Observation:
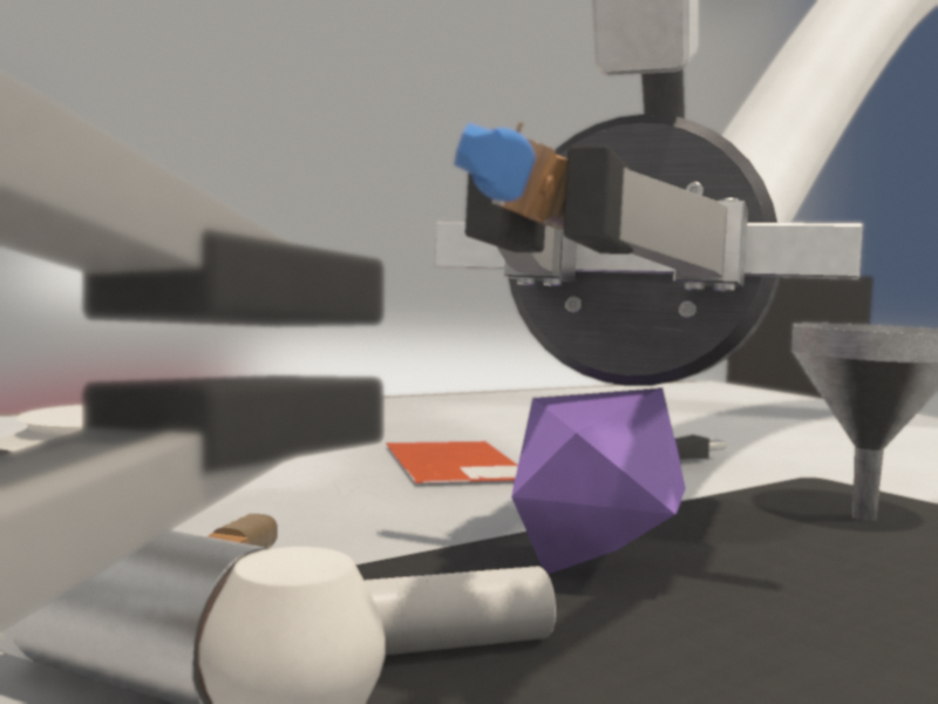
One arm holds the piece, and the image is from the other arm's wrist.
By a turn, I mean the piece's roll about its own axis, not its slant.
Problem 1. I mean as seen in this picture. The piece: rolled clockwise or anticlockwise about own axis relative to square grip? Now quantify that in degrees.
clockwise, 19 degrees
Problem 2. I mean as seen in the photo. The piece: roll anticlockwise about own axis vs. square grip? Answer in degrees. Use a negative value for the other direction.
-19
